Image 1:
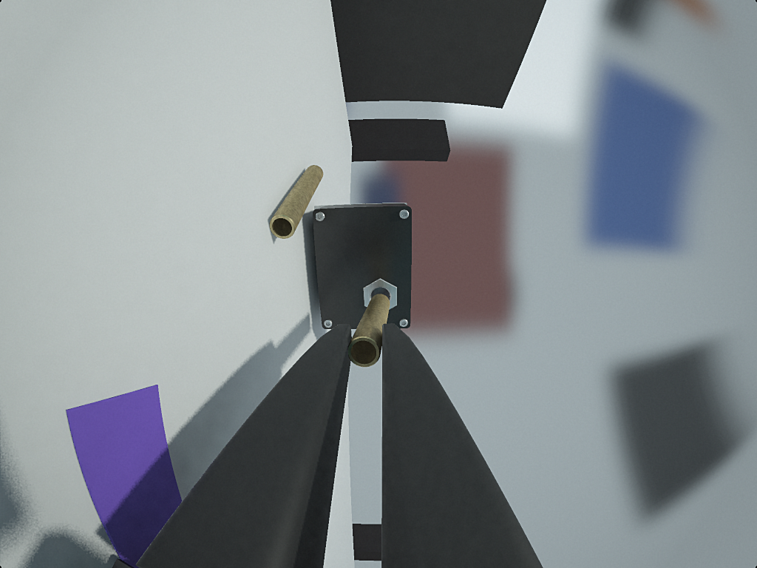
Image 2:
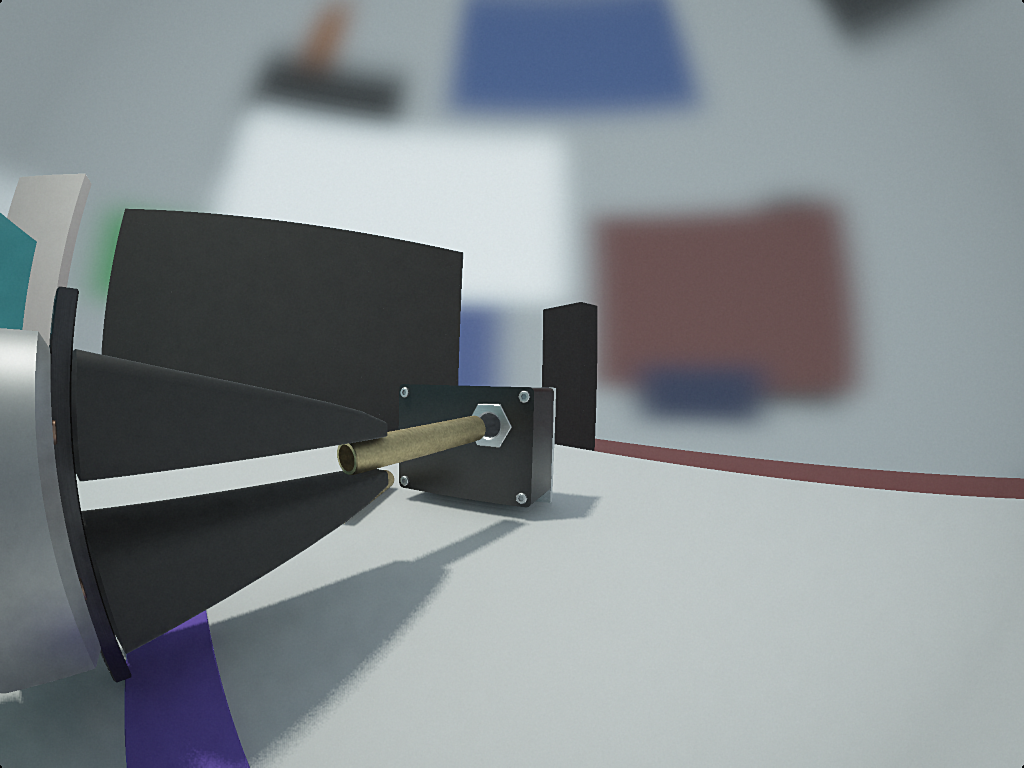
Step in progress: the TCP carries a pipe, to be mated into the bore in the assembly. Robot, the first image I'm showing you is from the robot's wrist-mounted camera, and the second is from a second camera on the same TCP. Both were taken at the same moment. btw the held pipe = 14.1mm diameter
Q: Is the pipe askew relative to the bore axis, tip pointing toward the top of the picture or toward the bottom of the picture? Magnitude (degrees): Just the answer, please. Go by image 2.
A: Up, 2°
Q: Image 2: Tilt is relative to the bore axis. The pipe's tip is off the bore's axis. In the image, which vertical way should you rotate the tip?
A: Down
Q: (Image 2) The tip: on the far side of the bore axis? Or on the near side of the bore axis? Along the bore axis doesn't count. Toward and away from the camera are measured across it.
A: Far side
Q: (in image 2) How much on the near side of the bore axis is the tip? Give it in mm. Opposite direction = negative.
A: -1.1
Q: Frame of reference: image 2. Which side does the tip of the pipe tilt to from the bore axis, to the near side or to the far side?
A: Near side
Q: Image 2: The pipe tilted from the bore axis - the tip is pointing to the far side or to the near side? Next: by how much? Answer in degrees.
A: Near side, 10°
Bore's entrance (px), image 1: x=380, y=297
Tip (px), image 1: x=379, y=303
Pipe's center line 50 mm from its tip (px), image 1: x=372, y=325
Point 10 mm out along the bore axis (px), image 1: x=380, y=302
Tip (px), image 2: x=474, y=428
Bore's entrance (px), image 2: x=488, y=425
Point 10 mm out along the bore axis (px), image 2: x=481, y=426
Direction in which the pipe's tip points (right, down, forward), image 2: [0.50, -0.05, 0.86]
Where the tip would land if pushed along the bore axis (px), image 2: x=486, y=425
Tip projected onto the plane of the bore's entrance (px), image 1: x=380, y=295
